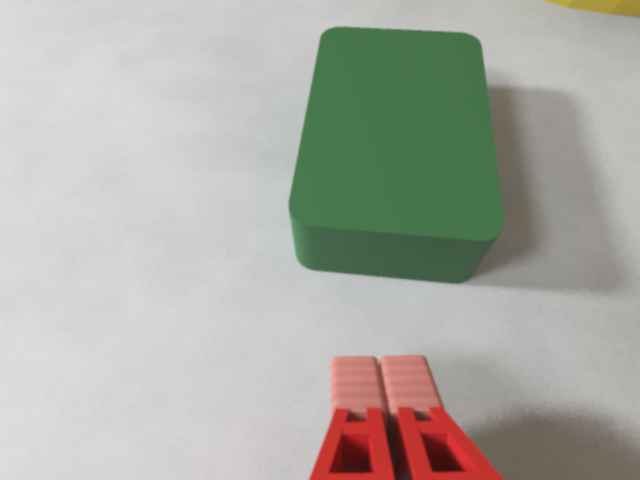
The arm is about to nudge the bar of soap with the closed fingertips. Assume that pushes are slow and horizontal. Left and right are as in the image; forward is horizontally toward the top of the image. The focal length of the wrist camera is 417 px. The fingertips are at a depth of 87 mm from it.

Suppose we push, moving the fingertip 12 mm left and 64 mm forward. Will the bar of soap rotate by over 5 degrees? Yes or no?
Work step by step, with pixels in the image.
The push goes from (377, 394) to (319, 164).
In the image, it goes mostly up.
The center of mass is at (392, 143). Projected to the push's height, it's at (395, 127).
The push's line passes left of the center of mass.
Pushing up, left of the center of mass, turns it clockwise.
Answer: Yes
